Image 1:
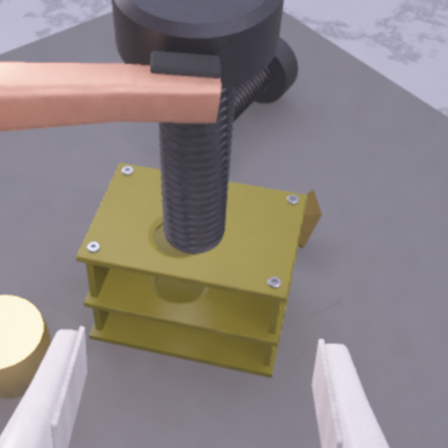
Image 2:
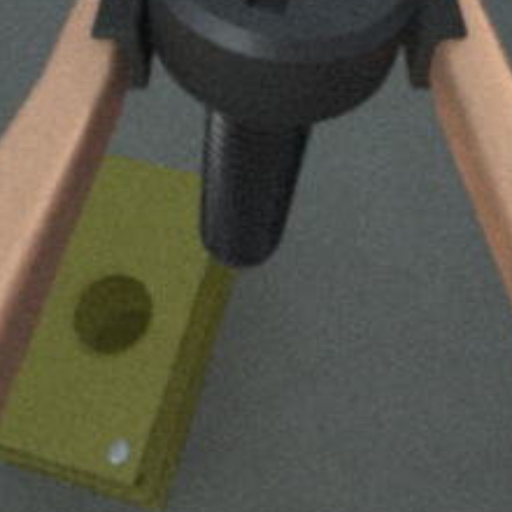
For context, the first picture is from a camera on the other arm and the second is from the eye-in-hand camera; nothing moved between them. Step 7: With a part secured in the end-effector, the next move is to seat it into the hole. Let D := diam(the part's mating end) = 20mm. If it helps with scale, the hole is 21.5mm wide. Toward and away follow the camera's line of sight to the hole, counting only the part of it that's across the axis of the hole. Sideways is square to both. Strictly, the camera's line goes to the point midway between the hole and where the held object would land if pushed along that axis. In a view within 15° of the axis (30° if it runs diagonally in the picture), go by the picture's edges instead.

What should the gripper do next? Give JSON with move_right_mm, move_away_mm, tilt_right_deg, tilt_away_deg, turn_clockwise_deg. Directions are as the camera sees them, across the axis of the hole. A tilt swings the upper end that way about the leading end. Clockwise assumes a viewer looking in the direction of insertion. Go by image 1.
{"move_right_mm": -5.0, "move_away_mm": 36.9, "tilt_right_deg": 0, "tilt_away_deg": 7, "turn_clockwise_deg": 0}
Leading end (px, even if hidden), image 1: (194,230)
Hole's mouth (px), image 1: (180,234)
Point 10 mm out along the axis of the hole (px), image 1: (180,216)
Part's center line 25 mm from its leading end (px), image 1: (194,178)
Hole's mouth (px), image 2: (112,310)
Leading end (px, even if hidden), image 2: (240,229)
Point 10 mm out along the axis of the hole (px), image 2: (105,297)
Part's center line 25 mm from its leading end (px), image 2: (249,178)
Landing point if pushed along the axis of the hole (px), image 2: (246,294)
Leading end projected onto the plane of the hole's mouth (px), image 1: (192,308)
